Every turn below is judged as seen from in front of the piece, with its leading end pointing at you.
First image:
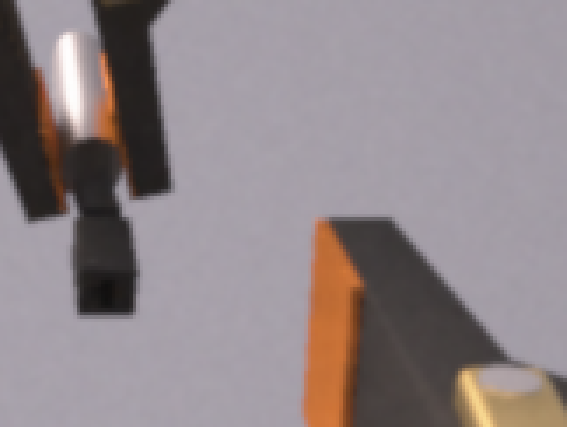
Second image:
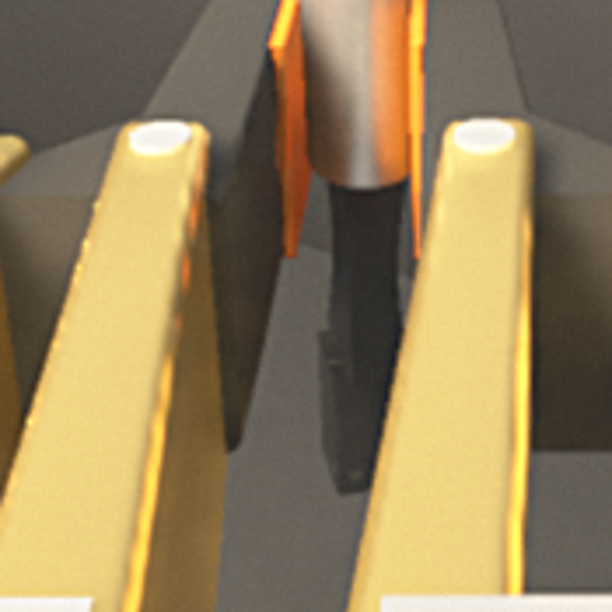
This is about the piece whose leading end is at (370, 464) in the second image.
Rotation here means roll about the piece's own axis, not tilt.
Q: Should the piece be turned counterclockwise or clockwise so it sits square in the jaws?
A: Counterclockwise
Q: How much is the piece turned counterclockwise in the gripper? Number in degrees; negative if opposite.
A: -16
